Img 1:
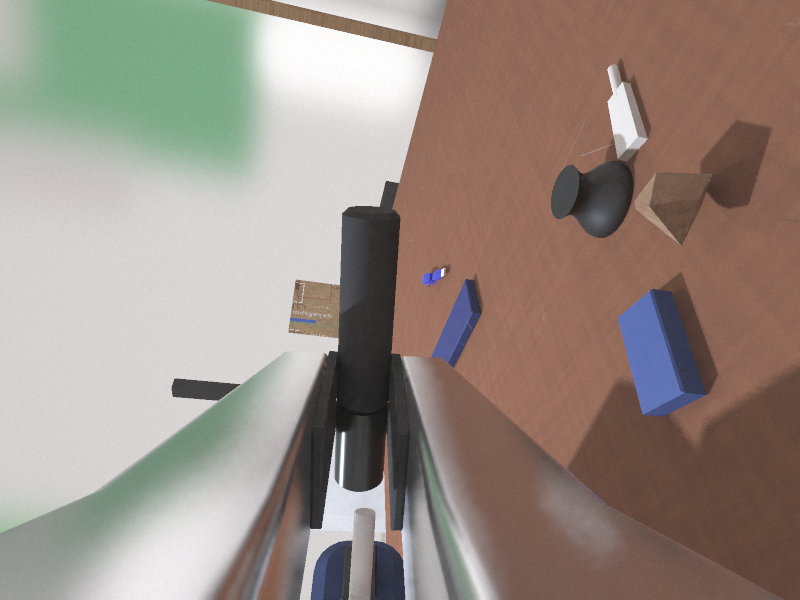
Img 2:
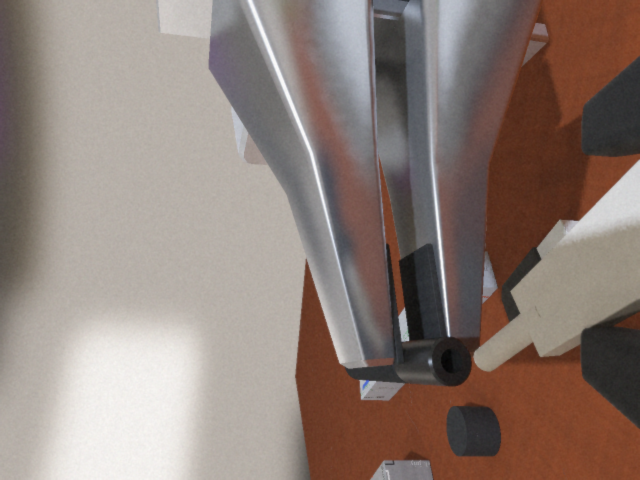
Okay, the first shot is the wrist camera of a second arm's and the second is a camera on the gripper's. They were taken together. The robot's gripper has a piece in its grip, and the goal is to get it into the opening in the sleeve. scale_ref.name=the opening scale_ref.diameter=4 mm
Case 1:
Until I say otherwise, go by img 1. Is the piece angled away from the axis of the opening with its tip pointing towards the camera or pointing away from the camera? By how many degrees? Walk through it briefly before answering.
Tip at (365, 511)
10 mm back along its center line: (361, 572)
If it were straight, that would be at (362, 558)
The difference has a component of 16.9 px towards the camera
At about 4.75 px/mm, that's 16.9 / 4.75 = 3.6 mm
Its tail end leans asin(3.6 / 10) = 21° that way, so its tip points away from the camera
=> 21° away
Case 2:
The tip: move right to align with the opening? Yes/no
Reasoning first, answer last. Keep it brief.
Tip at (365, 511), opening at (358, 477)
Gap along the axis ≈ 7.0 mm
Pushed straight in, it lands at (366, 477)
Its miss has a component of 8.0 px right
Scale that way ≈ 6.09 px/mm
Offset = 8.0 / 6.09 = 1.3 mm
=> no
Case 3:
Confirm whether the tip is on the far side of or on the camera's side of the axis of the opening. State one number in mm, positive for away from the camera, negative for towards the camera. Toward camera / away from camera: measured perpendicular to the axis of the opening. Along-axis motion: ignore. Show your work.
Img 1: tip at (365, 511), opening at (358, 477)
Img 2: tip at (484, 360), opening at (451, 361)
Let g be the gap along the axis, d the offset away from img 1's camera, and s the offset to the right in img 1
s ≈ 1.3 mm
In img 1 it looks 5.5 mm out along the axis: 0.79 g - 0.61 d + 0.01 s = 5.5
In img 2 it looks 0.0 mm across the axis (down is positive): 1.0 d - 0.06 s = 0.0
Solving: g = 7.0 mm, d = 0.1 mm
=> 0.1
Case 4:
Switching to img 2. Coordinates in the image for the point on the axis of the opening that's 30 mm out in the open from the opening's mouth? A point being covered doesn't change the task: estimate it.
(609, 357)
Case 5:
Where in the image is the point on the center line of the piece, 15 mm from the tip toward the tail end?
(544, 314)
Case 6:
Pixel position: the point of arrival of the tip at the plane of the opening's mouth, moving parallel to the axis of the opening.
(458, 360)
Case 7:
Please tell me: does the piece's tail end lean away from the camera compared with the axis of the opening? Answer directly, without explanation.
no
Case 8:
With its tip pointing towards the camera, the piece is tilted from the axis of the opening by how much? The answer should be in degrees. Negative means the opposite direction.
-2
